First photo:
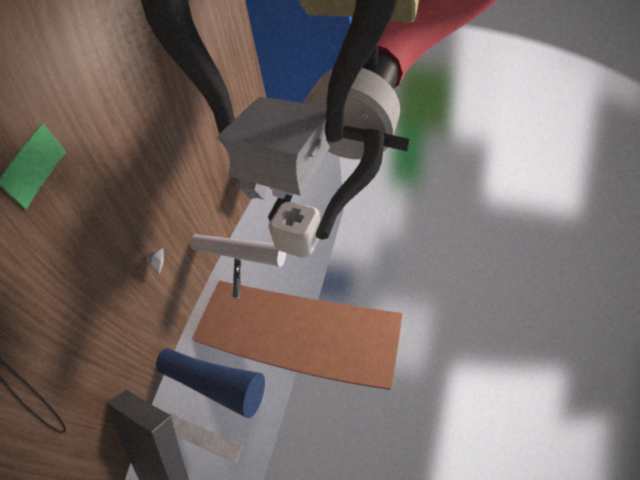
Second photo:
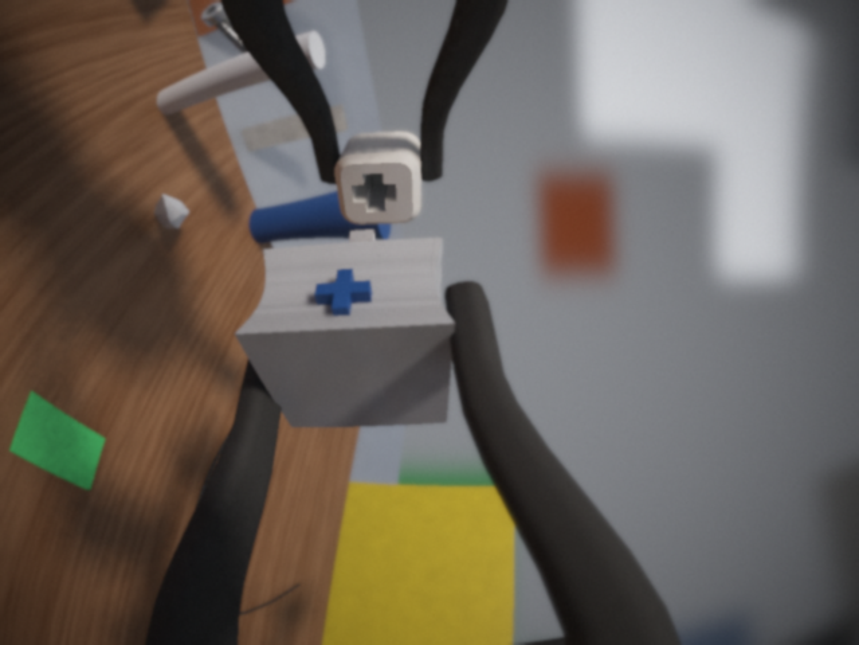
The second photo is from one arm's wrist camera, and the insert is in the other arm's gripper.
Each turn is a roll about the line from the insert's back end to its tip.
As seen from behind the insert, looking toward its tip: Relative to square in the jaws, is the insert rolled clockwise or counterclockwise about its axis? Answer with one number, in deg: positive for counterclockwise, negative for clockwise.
-22.1

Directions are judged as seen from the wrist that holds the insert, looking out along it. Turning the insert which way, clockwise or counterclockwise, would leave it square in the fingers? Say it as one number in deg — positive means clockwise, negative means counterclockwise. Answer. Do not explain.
-22.1
